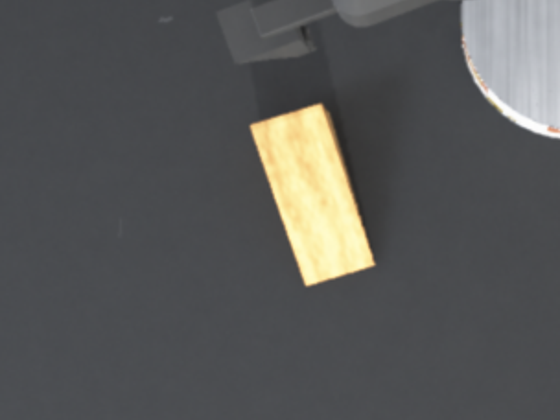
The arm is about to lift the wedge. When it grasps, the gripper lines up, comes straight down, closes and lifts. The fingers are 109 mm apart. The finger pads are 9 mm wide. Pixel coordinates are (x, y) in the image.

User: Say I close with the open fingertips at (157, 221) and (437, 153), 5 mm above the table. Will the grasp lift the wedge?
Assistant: Yes.
